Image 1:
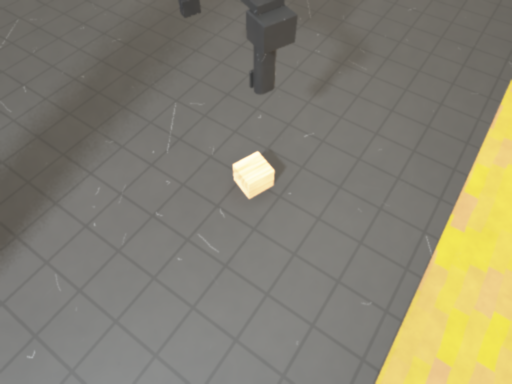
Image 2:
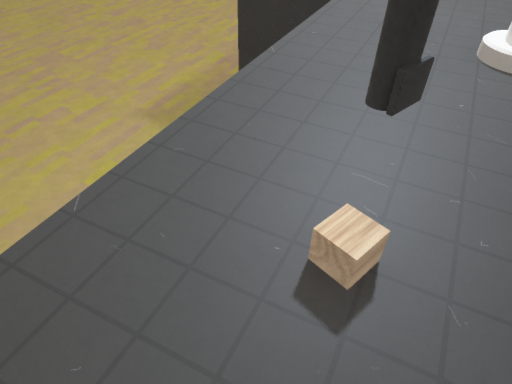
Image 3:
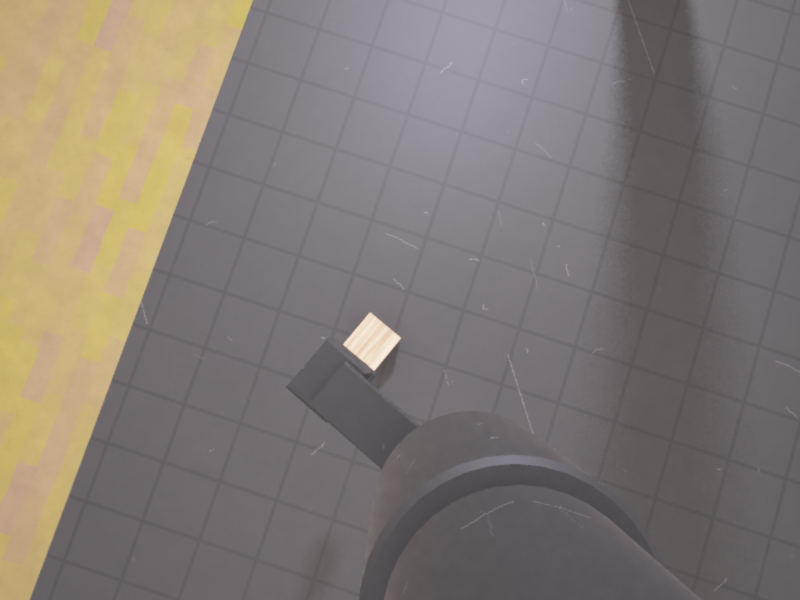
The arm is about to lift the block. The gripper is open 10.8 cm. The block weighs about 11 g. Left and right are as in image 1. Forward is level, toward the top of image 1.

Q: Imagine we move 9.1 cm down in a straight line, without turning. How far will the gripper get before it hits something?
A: About 8.0 cm
